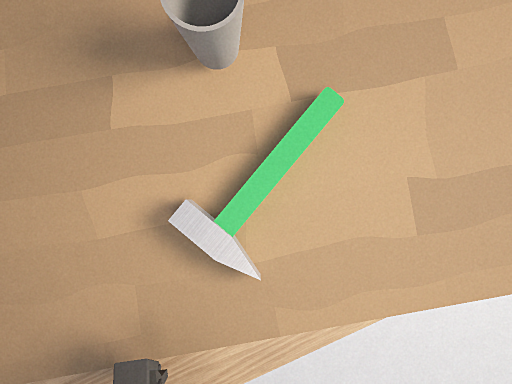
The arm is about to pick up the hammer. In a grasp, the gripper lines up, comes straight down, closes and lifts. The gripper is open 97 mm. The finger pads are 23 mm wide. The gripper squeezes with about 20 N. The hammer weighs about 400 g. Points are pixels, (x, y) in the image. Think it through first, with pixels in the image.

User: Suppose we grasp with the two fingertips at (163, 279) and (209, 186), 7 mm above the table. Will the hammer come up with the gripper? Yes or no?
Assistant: Way in: clear.
The fingers overlap it by 18 mm from their tips.
Width at the pads: 24 mm
Once gripped, the pads press on it head-on.
Weight: about 400 g
Center of mass: (219, 229), 27 mm horizontally from the middle of where it's gripped
The pads can hold that.
Answer: Yes
